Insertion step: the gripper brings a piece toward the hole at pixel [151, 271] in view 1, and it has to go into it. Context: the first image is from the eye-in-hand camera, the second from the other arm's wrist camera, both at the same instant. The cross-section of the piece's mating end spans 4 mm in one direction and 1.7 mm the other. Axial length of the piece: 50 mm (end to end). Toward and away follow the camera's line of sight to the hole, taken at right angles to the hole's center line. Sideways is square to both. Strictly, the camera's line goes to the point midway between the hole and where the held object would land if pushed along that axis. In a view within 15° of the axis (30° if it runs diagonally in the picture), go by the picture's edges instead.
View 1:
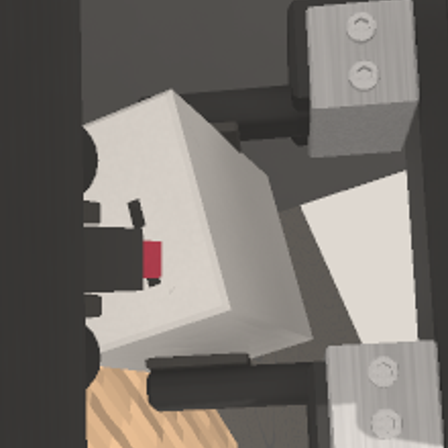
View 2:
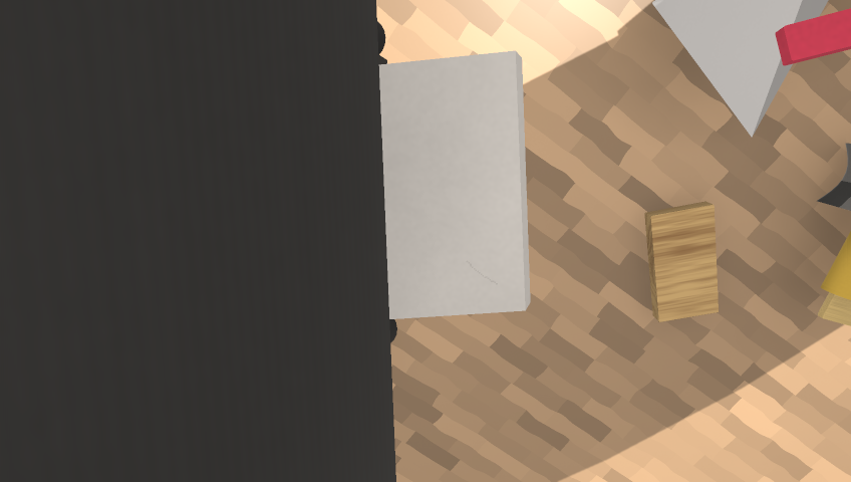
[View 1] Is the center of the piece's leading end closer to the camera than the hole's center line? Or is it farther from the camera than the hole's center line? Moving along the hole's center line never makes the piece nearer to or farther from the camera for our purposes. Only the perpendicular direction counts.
Closer
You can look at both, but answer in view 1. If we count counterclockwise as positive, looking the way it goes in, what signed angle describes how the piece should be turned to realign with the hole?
18°
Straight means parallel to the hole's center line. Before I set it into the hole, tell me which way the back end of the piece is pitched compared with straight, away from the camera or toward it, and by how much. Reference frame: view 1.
Toward the camera by 6°
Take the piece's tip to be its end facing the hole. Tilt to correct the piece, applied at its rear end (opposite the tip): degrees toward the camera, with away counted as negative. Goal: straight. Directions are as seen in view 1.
-6°
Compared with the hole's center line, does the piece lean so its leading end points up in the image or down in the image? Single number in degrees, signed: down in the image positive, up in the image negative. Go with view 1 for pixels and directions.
-7
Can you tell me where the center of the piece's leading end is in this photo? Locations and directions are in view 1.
(155, 259)
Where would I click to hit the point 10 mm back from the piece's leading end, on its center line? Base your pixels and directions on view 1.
(124, 259)
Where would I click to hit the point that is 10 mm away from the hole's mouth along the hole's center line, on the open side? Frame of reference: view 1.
(124, 261)
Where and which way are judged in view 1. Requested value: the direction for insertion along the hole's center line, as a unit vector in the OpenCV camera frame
[0.34, 0.04, 0.94]
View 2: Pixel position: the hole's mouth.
(515, 120)
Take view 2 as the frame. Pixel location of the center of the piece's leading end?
(783, 46)
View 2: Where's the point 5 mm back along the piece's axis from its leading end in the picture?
(830, 34)
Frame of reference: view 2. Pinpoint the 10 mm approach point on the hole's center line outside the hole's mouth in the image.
(588, 113)
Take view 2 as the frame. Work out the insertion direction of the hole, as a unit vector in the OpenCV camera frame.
[-0.99, 0.08, 0.07]
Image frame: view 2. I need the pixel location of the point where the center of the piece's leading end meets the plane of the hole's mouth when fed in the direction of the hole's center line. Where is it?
(524, 72)
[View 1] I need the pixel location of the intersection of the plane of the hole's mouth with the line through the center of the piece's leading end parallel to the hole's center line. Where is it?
(229, 290)
